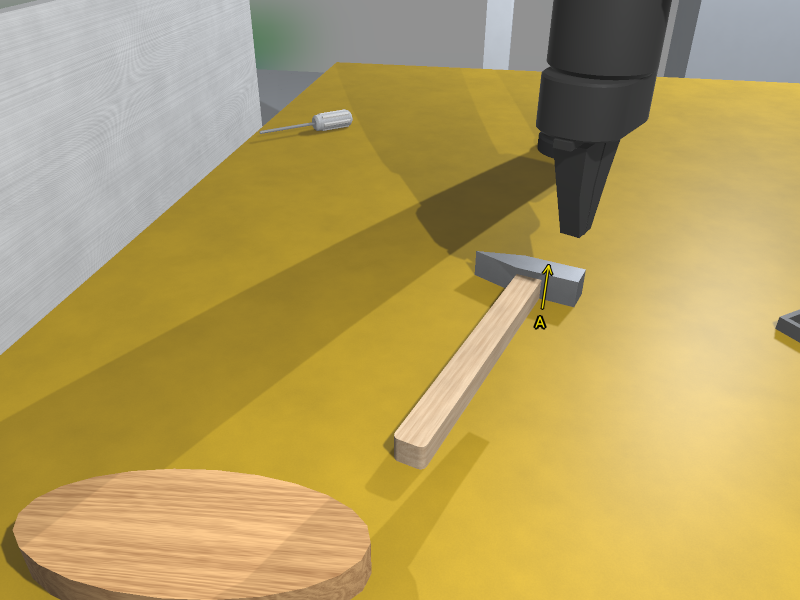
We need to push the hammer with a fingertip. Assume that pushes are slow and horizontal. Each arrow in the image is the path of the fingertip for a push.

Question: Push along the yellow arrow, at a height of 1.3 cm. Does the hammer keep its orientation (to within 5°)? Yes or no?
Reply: No
